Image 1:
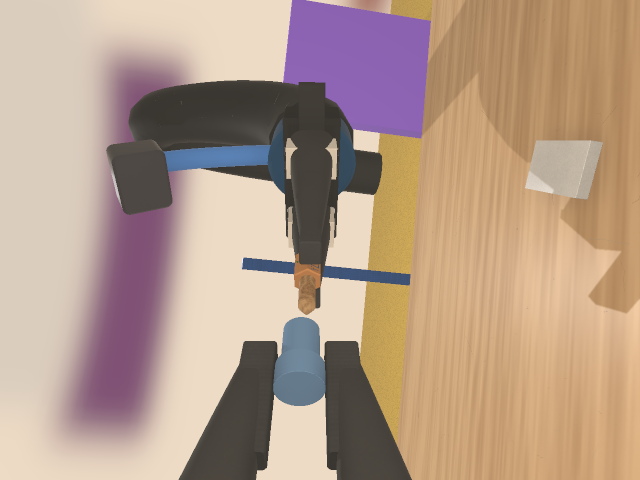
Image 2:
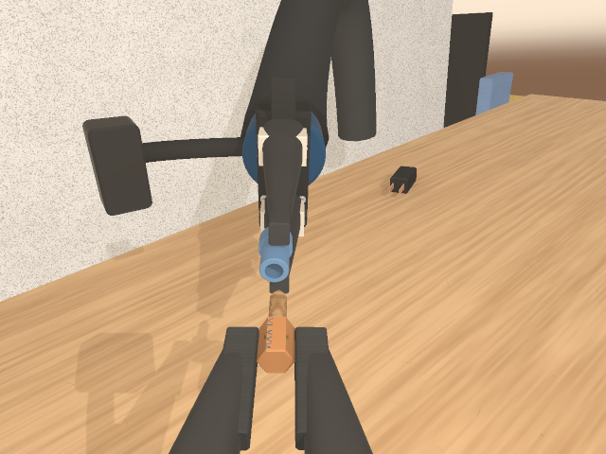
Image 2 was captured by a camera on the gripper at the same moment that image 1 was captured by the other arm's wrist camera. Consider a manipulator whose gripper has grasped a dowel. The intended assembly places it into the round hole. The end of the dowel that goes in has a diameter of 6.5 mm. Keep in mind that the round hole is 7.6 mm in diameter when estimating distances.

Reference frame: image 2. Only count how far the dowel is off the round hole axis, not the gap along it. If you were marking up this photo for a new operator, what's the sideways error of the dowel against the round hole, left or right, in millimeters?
Right, 2.2 mm
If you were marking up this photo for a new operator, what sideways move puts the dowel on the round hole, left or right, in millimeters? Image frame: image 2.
Left, 2.2 mm
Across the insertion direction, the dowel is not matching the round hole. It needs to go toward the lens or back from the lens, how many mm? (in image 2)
Toward the lens, 1.4 mm.
